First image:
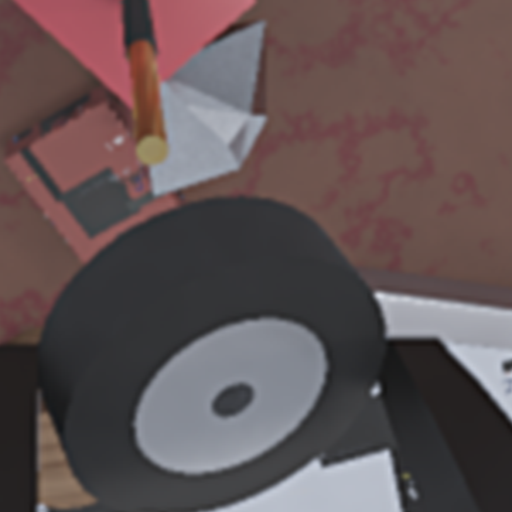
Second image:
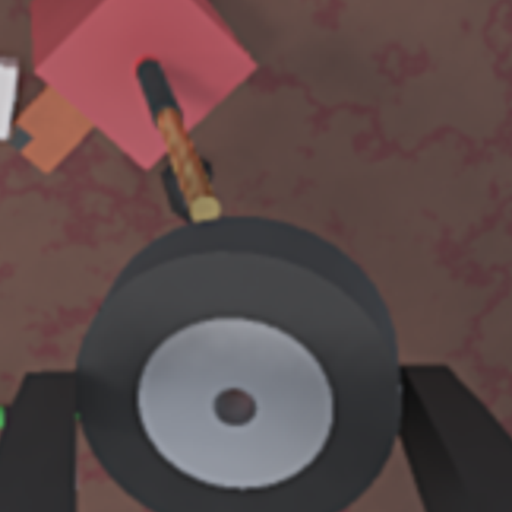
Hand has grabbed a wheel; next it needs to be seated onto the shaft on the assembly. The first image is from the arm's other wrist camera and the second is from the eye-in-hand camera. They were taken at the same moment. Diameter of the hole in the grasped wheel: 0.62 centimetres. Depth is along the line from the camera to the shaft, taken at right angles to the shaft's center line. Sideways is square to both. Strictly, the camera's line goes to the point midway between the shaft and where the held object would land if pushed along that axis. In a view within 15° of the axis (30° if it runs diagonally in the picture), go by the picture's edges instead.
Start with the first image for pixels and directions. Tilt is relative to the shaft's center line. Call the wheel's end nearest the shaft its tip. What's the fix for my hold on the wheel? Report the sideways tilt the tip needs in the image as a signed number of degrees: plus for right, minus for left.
17°
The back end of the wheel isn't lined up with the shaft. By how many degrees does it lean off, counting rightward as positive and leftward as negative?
+17°
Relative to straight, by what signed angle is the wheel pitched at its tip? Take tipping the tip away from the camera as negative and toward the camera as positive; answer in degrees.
+8°
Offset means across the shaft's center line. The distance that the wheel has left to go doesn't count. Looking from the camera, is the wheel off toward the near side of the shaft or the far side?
Far side
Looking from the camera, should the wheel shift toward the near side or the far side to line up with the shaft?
Near side
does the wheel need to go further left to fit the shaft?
yes
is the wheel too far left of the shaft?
no
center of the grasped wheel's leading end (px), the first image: [193, 332]
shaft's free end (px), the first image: [152, 150]
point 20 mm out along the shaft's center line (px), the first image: [158, 203]
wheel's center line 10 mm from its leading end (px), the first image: [221, 379]
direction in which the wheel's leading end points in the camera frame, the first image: [-0.28, -0.64, 0.72]
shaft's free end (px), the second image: [204, 209]
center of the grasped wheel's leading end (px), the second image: [245, 358]
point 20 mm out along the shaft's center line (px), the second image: [223, 258]
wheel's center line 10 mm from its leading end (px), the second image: [238, 392]
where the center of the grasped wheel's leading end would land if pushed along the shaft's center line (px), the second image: [189, 202]
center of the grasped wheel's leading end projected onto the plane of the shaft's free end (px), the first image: [169, 159]
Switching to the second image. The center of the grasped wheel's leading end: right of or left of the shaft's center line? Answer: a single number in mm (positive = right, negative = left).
-2.4
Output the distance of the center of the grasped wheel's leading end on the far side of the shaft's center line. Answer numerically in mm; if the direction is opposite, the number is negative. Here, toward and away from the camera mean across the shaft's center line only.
-2.7
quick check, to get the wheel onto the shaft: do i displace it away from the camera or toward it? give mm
away from the camera, 2.7 mm
